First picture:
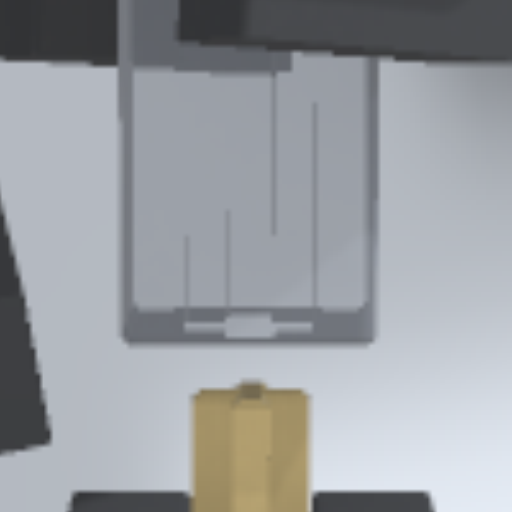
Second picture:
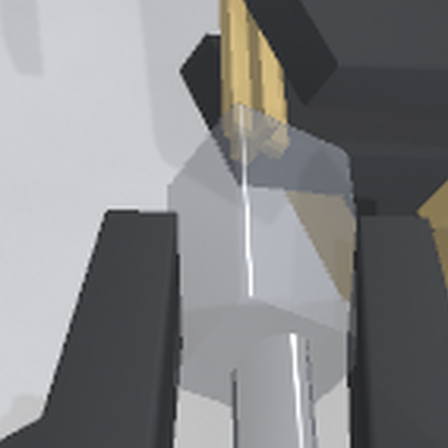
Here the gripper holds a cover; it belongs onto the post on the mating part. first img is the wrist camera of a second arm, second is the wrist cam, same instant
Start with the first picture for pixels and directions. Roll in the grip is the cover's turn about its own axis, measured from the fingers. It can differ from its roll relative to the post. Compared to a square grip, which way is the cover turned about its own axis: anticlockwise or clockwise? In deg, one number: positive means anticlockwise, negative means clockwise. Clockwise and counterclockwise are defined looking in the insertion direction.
-31.5
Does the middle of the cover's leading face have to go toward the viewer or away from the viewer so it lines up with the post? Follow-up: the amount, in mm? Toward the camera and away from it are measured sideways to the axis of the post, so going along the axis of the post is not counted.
0.0 mm
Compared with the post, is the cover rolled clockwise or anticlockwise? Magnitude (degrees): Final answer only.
0.0°
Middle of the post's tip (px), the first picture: x=251, y=389
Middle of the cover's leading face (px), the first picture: x=249, y=326
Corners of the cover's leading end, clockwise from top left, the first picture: x=134, y=307, x=365, y=307, x=377, y=347, x=119, y=347
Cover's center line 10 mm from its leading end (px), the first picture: x=249, y=110
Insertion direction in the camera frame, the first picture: [0.00, 0.98, 0.22]
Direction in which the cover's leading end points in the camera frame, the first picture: [0.00, 0.97, 0.22]
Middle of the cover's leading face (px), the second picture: x=257, y=169
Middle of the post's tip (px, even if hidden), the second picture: x=256, y=144
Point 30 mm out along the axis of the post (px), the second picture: x=273, y=434
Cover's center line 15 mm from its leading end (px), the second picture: x=265, y=305
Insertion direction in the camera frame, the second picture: [-0.04, -0.70, 0.71]
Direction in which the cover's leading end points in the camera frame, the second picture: [-0.04, -0.70, 0.71]
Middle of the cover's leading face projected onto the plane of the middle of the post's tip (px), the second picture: x=255, y=145
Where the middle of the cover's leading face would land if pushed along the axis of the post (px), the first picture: x=249, y=389
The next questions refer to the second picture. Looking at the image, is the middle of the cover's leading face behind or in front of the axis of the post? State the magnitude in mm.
Behind, 0.1 mm
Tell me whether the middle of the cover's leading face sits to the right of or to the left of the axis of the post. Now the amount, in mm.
Left, 0.1 mm
